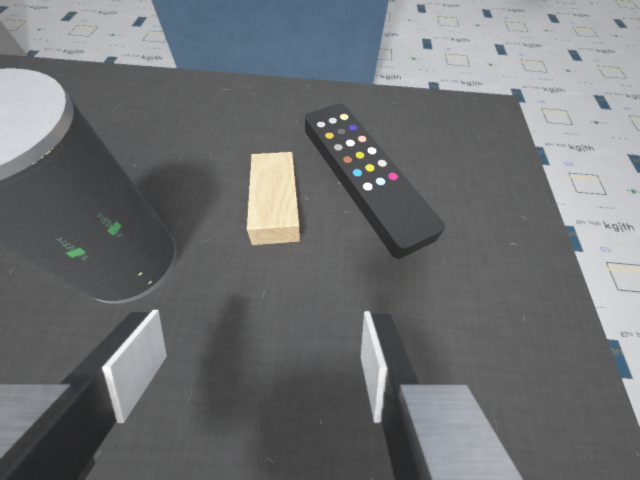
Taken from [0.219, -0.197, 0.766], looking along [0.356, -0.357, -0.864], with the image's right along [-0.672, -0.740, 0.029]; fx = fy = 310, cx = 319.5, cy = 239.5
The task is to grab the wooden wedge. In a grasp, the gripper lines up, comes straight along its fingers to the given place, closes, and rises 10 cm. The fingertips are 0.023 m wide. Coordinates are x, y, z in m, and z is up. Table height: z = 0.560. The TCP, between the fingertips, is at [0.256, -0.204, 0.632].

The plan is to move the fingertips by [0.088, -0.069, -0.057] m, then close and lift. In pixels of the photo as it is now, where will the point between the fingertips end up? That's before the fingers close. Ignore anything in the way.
[275, 203]

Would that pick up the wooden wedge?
Yes

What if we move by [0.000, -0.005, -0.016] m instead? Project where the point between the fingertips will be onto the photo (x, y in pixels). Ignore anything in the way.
[275, 335]

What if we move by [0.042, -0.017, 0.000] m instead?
[238, 245]

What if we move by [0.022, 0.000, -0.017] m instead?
[241, 309]

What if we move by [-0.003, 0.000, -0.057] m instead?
[279, 361]

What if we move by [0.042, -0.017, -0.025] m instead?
[248, 267]

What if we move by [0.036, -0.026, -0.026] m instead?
[267, 266]

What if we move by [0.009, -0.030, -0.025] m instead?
[303, 295]

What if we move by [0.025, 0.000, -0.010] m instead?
[234, 299]
